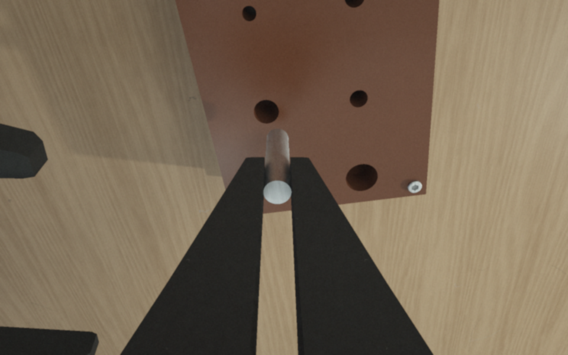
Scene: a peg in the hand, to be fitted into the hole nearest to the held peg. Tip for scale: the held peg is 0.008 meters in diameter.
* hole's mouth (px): [266, 111]
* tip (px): [277, 138]
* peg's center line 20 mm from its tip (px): [277, 165]
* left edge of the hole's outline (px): [253, 111]
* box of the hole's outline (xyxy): [253, 99, 278, 123]
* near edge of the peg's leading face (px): [277, 128]
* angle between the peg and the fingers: 0.5 deg
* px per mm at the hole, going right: 2.6
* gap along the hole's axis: 12.4 mm
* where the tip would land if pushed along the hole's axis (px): [277, 125]
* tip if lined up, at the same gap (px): [265, 124]
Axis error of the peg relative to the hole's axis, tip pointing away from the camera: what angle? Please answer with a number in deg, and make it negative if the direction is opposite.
0.0
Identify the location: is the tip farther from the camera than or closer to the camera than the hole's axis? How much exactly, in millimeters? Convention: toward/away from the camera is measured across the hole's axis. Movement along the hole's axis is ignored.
5.4 mm farther
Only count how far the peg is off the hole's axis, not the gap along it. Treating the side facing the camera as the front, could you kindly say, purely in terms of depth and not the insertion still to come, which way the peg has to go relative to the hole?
Toward the front
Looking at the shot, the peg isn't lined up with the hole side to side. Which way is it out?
Right
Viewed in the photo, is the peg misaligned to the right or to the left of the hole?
Right
